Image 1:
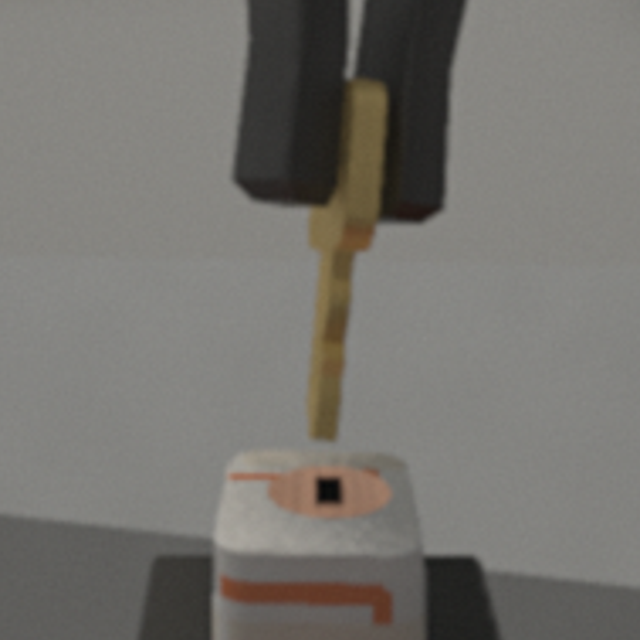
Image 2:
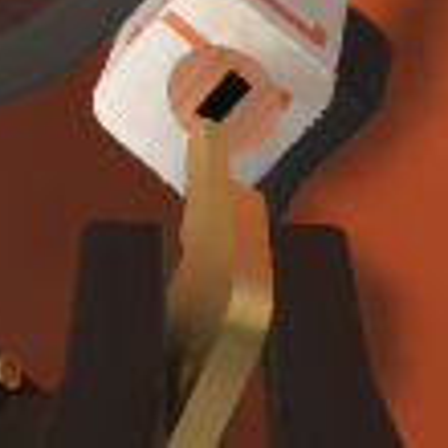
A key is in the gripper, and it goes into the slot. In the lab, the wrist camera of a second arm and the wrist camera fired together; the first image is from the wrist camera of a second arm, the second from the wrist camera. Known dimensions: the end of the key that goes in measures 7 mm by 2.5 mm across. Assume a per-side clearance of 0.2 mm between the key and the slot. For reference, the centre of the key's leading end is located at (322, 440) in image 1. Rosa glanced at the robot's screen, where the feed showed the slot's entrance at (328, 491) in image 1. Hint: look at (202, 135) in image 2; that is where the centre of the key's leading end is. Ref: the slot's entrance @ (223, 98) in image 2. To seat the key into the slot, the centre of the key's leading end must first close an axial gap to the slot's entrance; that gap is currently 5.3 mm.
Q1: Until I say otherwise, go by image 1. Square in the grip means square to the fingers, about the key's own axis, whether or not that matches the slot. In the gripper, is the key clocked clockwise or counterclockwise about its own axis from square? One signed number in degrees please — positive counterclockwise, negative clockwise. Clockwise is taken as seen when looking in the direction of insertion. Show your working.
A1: Across its tip, its midline runs from (310, 438) to (334, 441)
Square in the fingers, that would run from (312, 439) to (331, 440)
So it's rolled about 25° clockwise
=> -25

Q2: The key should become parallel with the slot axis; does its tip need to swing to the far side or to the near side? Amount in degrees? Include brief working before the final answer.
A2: If it were straight, the key would be seen about 71° from end-on
It's seen about 85° from end-on
Its back end leans 85 - 71 = 14° to the far side, so its tip points to the near side
=> 14° to the far side

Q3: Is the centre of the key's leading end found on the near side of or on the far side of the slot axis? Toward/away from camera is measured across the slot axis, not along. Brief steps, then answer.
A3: Image 1: tip at (322, 440), slot at (328, 491)
Image 2: tip at (202, 135), slot at (223, 98)
Let g be the gap along the axis, d the offset away from image 1's camera, and s the offset to the right in image 1
s ≈ -0.7 mm
In image 1 it looks 4.5 mm out along the axis: 0.93 g + 0.36 d = 4.5
In image 2 it looks 4.0 mm out along the axis: 0.62 g - 0.72 d + 0.31 s = 4.0
Solving: g = 5.3 mm, d = -1.3 mm
=> near side

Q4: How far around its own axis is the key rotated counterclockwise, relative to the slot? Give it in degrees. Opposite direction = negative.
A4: 12

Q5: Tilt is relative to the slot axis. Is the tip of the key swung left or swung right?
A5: It's swung left.

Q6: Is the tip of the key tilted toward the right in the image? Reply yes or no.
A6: no
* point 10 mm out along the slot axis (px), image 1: (328, 388)
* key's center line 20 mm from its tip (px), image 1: (339, 236)
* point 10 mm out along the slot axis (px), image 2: (205, 163)
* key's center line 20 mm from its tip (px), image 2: (205, 264)
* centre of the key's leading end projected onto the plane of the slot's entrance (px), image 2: (212, 101)
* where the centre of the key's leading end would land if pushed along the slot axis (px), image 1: (322, 495)
